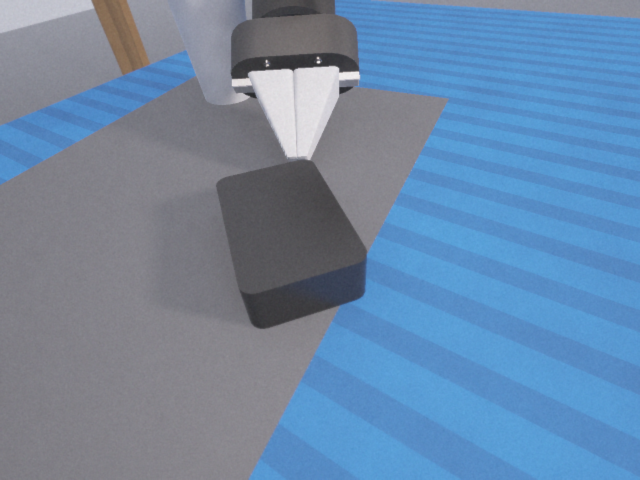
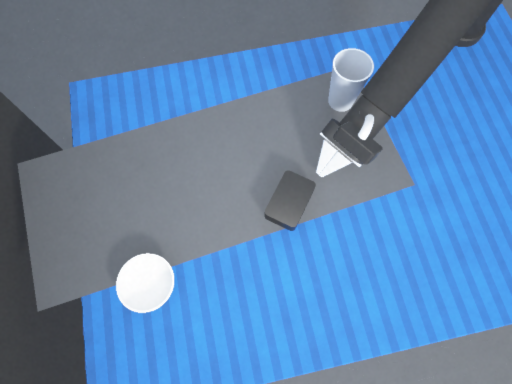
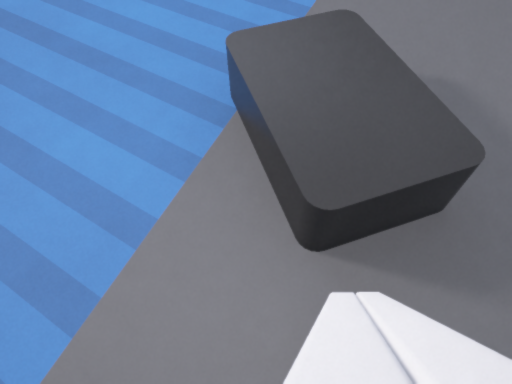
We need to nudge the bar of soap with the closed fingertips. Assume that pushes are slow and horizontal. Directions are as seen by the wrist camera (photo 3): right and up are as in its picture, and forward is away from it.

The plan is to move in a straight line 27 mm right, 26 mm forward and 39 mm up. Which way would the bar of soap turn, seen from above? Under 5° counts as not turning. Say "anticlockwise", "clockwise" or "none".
anticlockwise

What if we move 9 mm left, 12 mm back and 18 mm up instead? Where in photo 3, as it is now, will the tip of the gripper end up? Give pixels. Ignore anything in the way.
(327, 251)
